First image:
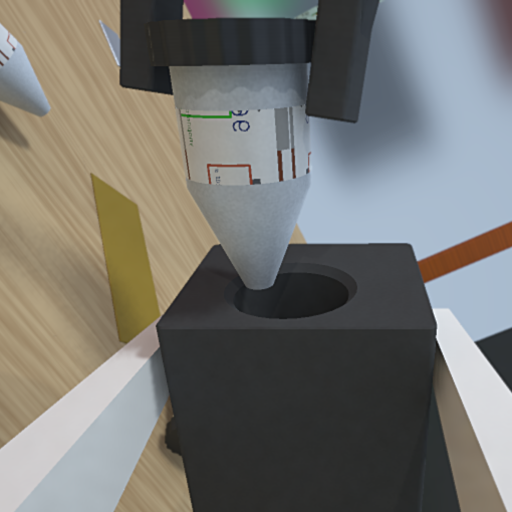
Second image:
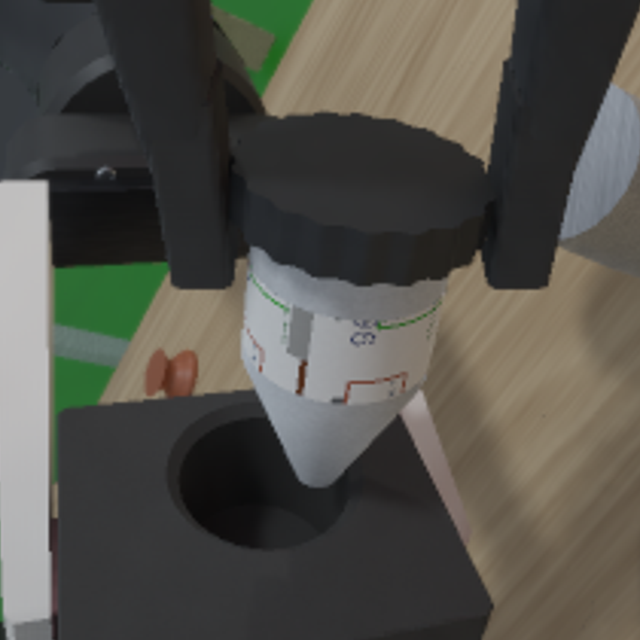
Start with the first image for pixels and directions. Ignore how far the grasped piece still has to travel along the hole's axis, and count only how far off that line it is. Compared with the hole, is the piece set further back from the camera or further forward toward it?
Further back
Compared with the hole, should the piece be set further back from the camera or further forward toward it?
Further forward
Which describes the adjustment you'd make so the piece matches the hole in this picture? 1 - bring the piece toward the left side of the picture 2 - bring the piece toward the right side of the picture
2
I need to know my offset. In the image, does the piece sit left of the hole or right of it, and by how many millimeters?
Left of it, 7.5 mm
